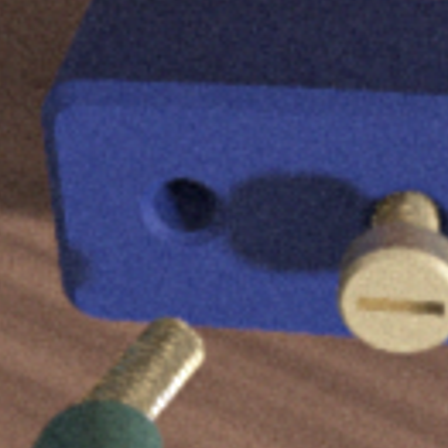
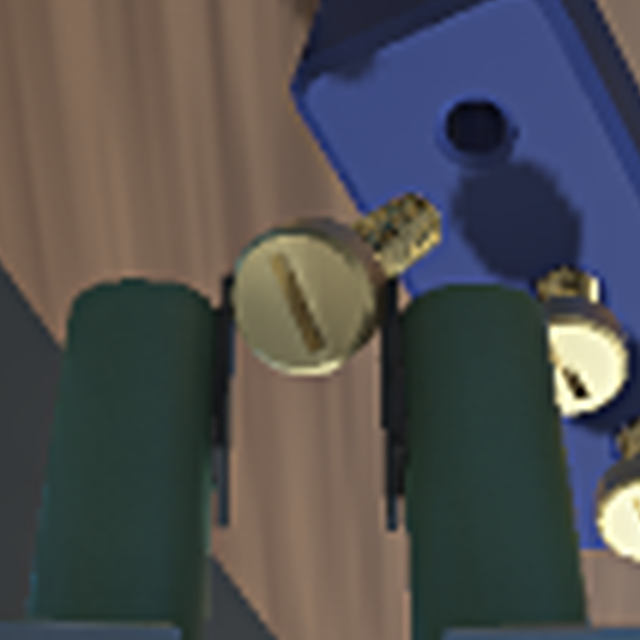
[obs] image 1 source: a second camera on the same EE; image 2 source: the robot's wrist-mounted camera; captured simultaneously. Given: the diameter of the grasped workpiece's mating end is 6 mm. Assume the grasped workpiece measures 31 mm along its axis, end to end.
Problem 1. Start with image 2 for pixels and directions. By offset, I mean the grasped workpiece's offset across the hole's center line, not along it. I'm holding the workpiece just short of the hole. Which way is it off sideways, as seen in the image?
Left.
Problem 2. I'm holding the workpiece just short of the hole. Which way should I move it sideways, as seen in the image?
Right.
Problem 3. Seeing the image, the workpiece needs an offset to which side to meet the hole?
The right
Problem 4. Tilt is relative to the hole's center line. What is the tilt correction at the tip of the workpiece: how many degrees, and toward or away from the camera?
18° toward the camera
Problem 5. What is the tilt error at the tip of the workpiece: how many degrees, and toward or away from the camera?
18° away from the camera
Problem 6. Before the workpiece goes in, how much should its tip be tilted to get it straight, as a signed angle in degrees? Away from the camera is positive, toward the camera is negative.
-18°
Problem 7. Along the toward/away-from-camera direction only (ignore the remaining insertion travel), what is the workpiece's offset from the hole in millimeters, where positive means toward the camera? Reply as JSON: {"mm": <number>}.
{"mm": -4}
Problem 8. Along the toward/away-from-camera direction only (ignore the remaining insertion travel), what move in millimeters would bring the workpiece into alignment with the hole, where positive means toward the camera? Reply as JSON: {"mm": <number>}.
{"mm": 4}
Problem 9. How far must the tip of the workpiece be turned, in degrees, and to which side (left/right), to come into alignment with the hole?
13 degrees, left
